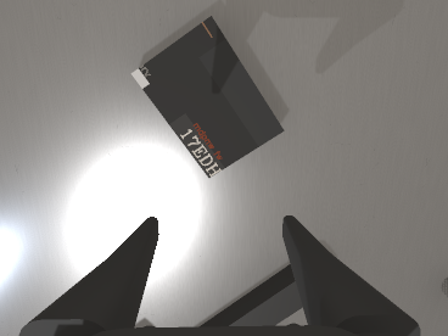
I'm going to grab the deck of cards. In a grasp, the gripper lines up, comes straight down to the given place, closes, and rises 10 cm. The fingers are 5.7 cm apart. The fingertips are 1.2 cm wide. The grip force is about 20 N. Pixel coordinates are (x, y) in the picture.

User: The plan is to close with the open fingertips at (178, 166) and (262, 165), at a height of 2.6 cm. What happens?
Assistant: The fingers miss it, and close on air.
